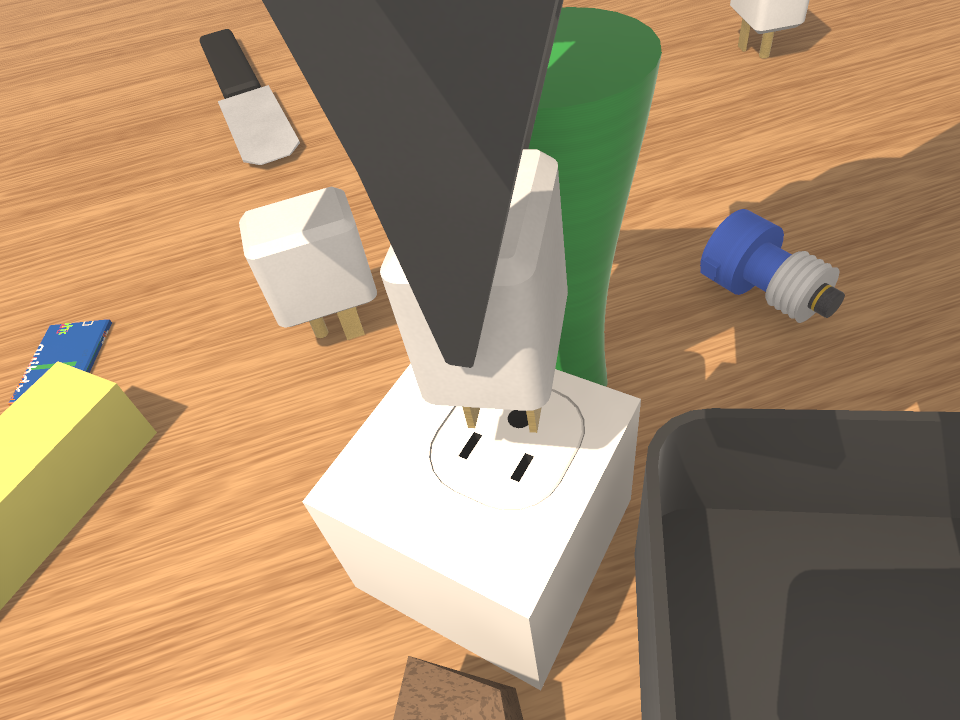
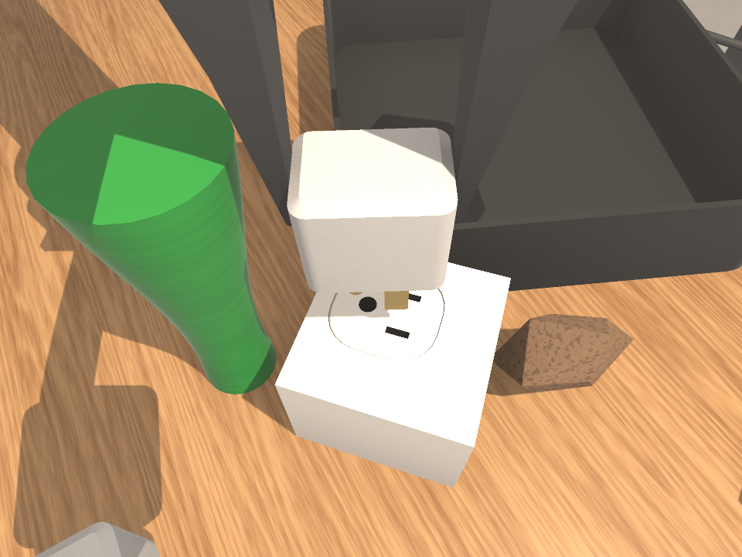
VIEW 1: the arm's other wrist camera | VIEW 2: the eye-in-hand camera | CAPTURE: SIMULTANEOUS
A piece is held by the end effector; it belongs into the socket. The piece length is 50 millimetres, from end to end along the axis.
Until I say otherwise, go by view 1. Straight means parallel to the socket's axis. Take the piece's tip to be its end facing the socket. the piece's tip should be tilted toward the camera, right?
no
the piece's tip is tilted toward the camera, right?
yes
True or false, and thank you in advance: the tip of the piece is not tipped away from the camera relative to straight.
True
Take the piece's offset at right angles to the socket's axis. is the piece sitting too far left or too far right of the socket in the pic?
too far right
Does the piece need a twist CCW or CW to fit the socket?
It needs a 19° twist CW.
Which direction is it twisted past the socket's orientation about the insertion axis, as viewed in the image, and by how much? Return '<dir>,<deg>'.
counterclockwise,19
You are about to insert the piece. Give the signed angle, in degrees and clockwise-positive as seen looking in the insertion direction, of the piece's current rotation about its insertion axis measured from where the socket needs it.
-19°
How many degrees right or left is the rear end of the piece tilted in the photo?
2° left.
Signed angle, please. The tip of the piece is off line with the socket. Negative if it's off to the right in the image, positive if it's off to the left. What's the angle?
-2°
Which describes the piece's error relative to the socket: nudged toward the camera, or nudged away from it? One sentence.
It's nudged away from the camera.
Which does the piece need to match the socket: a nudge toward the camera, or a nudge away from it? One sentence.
It needs a nudge toward the camera.
